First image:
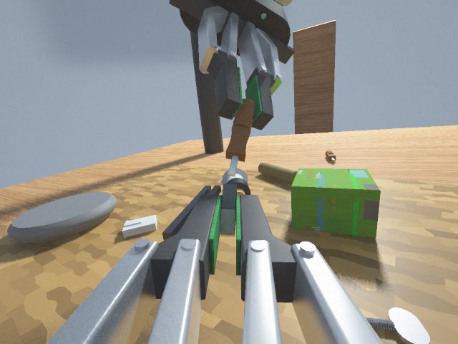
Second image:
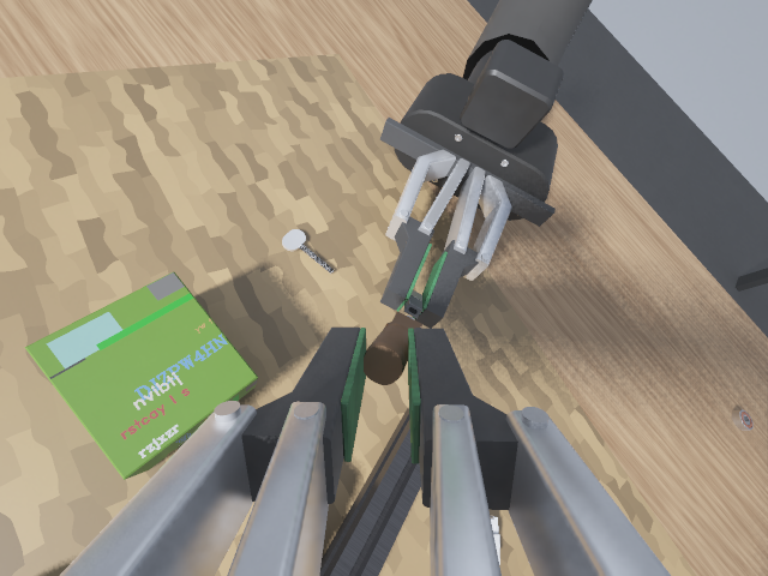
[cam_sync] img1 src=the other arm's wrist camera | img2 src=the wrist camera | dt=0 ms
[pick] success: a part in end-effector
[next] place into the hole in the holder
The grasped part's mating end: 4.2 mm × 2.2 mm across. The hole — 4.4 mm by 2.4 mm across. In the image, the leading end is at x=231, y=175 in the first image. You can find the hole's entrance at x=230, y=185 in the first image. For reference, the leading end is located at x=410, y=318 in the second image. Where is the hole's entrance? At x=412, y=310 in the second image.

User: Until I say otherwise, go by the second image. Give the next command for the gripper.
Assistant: Swing the part's rear end 7° right and 4° to the far side, pivoting on its leading end. Twist it 5° clockwise, as seen from its rear end. Move the part 1 mm right and 1 mm to the near side. Then push it straight in.
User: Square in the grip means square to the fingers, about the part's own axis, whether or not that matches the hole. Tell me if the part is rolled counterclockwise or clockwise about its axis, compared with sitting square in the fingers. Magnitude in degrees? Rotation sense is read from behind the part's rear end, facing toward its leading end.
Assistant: Unclear from this view: probably between 47° clockwise and 13° clockwise. A closer look or another angle would help.
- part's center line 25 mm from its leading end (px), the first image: x=238, y=140
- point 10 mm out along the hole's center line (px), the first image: x=231, y=170
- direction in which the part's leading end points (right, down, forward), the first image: [-0.19, 0.87, -0.46]
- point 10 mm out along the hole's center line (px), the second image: x=412, y=317
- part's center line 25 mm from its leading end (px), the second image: x=400, y=334
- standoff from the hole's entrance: 8 mm
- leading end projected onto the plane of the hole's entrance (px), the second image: x=410, y=313
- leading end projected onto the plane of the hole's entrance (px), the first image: x=230, y=187
